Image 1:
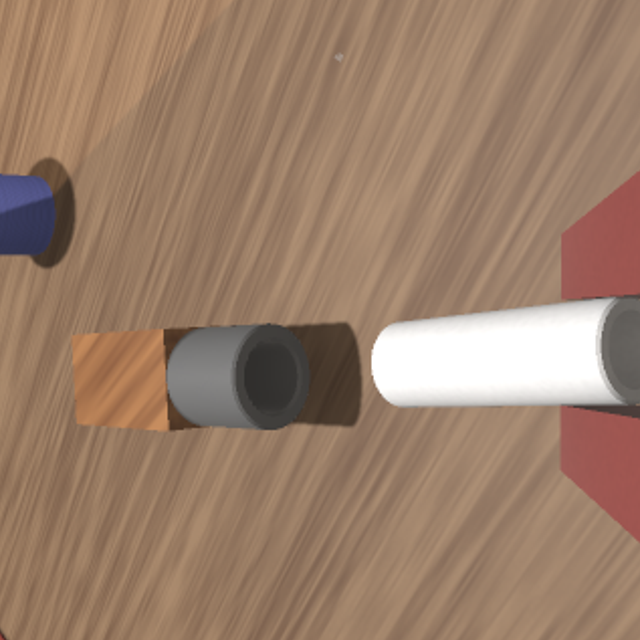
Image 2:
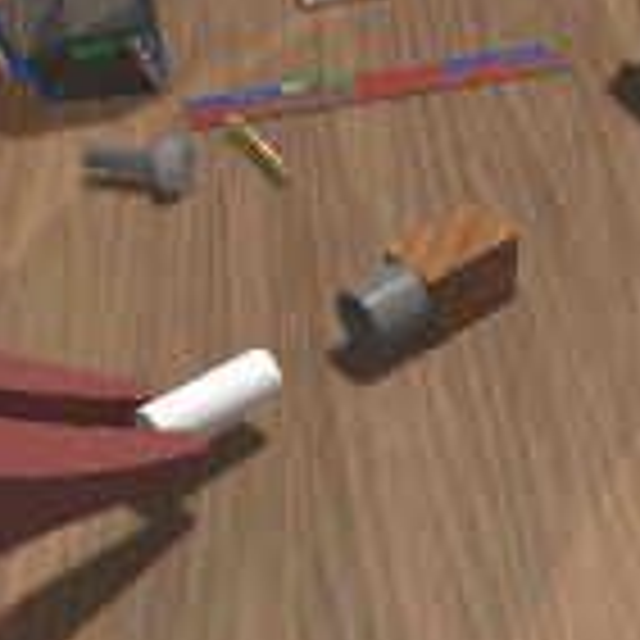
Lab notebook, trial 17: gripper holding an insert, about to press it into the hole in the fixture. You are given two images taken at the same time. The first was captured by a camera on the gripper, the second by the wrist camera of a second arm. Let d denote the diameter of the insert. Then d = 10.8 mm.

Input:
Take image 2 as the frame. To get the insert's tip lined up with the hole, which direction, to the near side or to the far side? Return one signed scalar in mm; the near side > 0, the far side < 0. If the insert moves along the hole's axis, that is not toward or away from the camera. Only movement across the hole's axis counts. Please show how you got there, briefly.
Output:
Image 2: tip at [266, 370], hole at [357, 322]
Image 1: tip at [403, 364], hole at [273, 376]
Let g be the gap along the axis, d the offset away from image 2's camera, and s the offset downward in image 2
s ≈ -0.8 mm
In image 2 it looks 22.3 mm out along the axis: 0.89 g + 0.45 d = 22.3
In image 1 it looks -1.6 mm across the axis (down is positive): 0.63 d - 0.78 s = -1.6
Solving: g = 26.8 mm, d = -3.5 mm
Final answer: -3.5

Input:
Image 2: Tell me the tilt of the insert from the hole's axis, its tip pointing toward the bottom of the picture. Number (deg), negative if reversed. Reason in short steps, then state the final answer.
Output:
Tip at [266, 370]
20 mm back along its center line: [190, 411]
If it were straight, that would be at [188, 415]
The difference has a component of 2.7 px toward the top of the picture
At about 4.83 px/mm, that's 2.7 / 4.83 = 0.6 mm
Its rear end leans asin(0.6 / 20) = 2° that way, so its tip points toward the bottom of the picture
Final answer: 2

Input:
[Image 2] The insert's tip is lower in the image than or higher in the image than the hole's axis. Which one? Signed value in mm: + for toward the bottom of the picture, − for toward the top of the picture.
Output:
-0.8

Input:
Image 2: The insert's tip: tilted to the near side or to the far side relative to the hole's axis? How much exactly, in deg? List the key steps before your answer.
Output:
If it were straight, the insert would be seen about 68° from end-on
It's seen about 62° from end-on
Its rear end leans 68 - 62 = 6° to the near side, so its tip points to the far side
Final answer: 6 deg to the far side
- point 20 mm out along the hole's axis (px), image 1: [378, 377]
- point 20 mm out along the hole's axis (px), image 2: [288, 363]
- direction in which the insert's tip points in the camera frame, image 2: [0.68, -0.43, 0.60]
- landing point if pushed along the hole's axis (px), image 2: [361, 316]
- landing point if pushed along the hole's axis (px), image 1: [257, 366]

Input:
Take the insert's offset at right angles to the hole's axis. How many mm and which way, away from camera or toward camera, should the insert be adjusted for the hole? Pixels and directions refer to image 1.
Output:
3.3 mm away from the camera.

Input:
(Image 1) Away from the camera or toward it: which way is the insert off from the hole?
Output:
toward

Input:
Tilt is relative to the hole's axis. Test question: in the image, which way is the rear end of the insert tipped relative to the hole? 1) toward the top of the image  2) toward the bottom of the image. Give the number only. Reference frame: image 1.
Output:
1

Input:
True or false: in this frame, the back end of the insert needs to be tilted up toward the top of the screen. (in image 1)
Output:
False

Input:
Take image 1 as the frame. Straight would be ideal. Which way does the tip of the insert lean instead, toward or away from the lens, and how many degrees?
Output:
Away from the lens, 5°

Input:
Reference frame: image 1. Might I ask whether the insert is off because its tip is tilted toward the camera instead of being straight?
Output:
No
